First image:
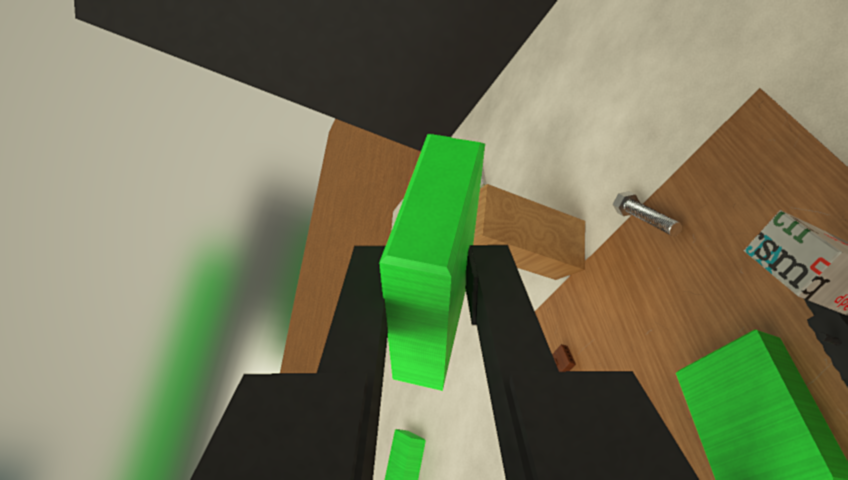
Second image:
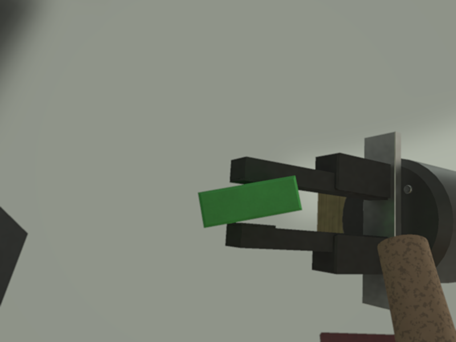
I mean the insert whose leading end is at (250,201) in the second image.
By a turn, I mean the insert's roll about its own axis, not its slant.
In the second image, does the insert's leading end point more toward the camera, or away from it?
Toward
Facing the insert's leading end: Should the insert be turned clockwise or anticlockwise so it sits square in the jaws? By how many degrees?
Clockwise, 14 degrees
